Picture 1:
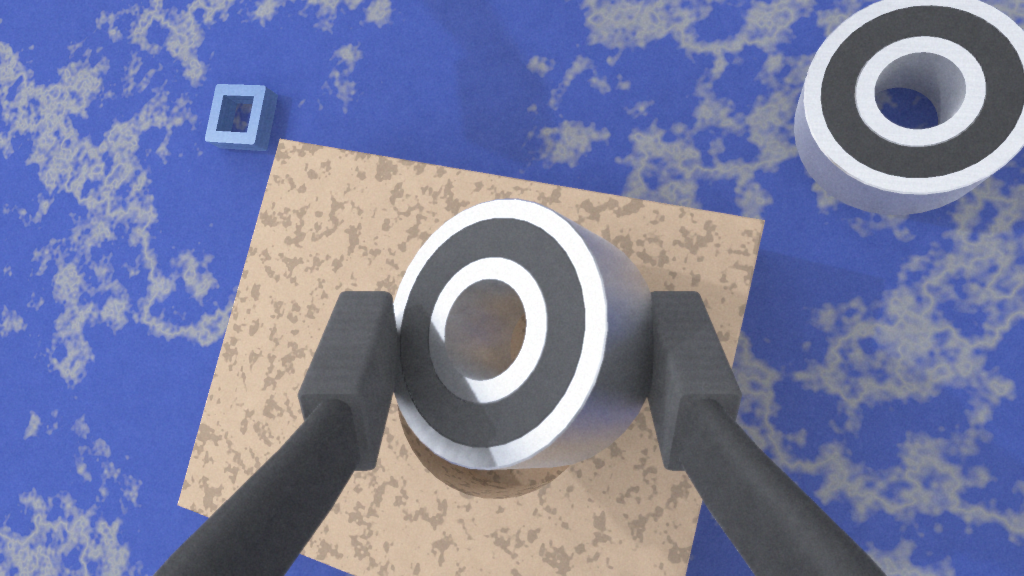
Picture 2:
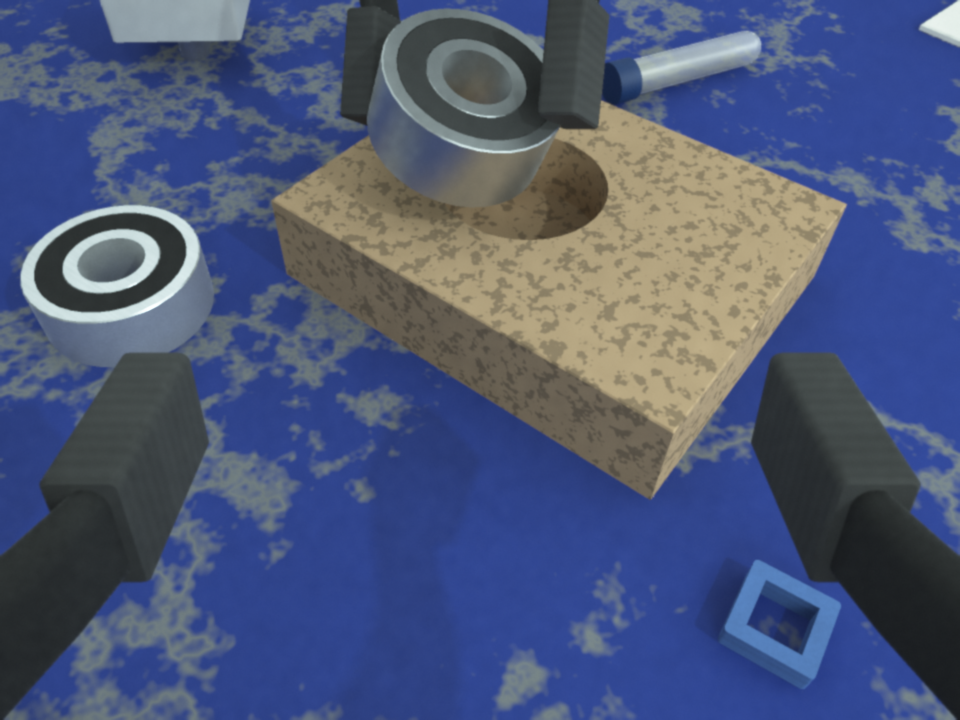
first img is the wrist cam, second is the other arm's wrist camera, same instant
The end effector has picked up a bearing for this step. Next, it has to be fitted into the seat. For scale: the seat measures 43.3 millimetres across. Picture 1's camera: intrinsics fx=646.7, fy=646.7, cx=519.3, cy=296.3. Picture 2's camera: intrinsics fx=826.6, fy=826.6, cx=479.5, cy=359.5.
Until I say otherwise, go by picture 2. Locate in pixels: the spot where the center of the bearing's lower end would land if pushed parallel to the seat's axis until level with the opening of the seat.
(455, 185)
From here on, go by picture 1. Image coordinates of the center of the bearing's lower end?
(547, 344)
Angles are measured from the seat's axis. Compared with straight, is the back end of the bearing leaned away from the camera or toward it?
Away from the camera
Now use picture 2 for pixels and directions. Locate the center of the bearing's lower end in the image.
(455, 135)
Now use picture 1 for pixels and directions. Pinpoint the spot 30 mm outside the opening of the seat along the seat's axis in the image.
(433, 390)
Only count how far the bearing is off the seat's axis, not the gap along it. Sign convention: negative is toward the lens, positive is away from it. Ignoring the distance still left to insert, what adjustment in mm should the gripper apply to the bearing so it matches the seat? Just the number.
14.3
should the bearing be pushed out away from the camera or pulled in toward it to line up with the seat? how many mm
pushed out away from the camera, 14.3 mm
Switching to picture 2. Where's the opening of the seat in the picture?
(523, 183)
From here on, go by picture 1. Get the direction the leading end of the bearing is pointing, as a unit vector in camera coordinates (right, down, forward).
[0.56, 0.19, 0.80]
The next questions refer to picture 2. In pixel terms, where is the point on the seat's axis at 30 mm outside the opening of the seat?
(531, 76)
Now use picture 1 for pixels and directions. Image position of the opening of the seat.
(492, 390)
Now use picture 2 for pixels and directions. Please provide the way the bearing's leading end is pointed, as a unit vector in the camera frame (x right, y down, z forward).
[-0.28, 0.46, 0.84]
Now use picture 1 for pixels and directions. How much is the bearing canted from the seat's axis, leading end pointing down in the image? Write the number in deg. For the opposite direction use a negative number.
2
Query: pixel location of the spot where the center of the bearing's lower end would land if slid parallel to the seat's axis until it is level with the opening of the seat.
(564, 349)
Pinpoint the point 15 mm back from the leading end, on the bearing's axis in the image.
(497, 332)
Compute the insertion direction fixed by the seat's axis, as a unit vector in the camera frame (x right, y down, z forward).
[0.27, 0.14, 0.95]
